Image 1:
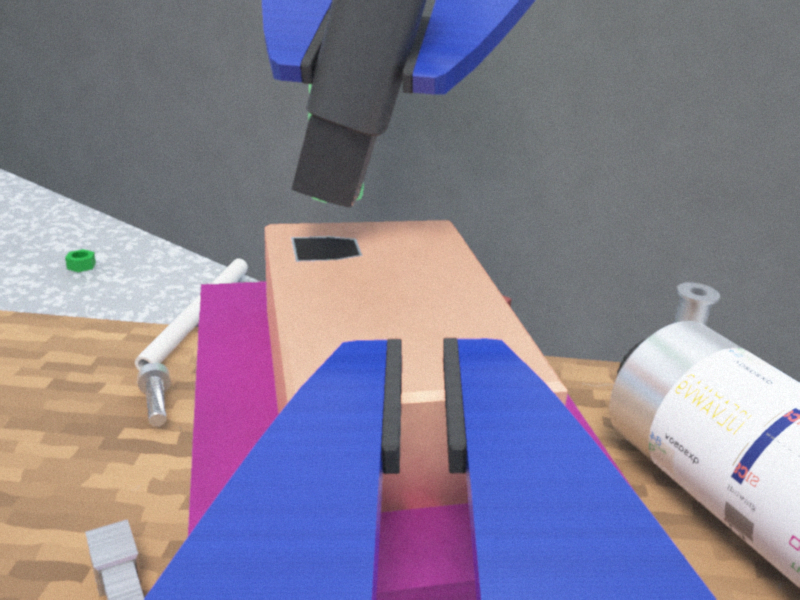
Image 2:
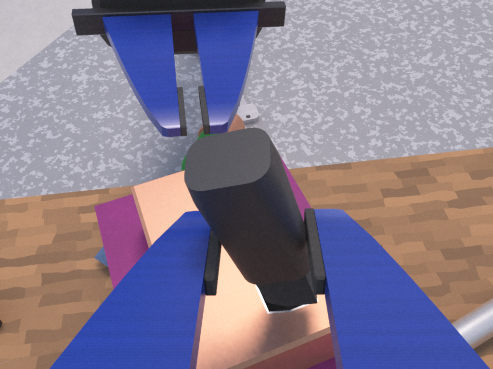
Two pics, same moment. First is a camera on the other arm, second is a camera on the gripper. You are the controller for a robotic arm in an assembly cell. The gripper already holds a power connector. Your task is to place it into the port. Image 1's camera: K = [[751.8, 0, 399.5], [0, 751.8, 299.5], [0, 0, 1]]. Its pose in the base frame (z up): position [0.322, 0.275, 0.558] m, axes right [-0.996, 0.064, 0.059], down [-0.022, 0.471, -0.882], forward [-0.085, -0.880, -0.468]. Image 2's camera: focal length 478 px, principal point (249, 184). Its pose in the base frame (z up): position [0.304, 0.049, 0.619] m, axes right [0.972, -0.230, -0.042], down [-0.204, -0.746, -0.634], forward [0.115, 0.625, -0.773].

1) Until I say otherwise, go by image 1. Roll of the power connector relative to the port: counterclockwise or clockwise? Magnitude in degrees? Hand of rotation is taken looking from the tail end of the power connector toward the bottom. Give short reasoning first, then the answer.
Across its bottom, its midline runs from (298, 182) to (354, 202)
Matched to the port, that would run from (297, 186) to (355, 198)
So it's rolled about 22° clockwise
So: clockwise, 22°

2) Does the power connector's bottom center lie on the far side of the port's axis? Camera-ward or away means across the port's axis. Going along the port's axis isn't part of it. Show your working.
Image 1: bottom at (326, 192), port at (326, 248)
Image 2: bottom at (291, 285), port at (285, 290)
Let g be the gap along the axis, d the offset away from image 1's camera, and s the offset to the right in image 1
s ≈ -0.1 mm
In image 1 it looks 12.8 mm out along the axis: 0.91 g + 0.41 d = 12.8
In image 2 it looks 1.4 mm out along the axis: 0.45 g - 0.84 d - 0.29 s = 1.4
Solving: g = 11.9 mm, d = 4.8 mm
So: yes
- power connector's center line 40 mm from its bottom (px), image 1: (375, 18)
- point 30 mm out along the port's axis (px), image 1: (328, 121)
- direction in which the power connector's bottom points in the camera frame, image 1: [-0.30, 0.85, 0.44]
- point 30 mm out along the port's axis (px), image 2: (286, 236)
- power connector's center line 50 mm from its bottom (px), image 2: (239, 183)
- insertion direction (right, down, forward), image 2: [0.04, 0.63, 0.77]
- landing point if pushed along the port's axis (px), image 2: (290, 304)
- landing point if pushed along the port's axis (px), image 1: (326, 240)

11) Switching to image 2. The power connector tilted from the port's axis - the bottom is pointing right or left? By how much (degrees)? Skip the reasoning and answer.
right, 13°
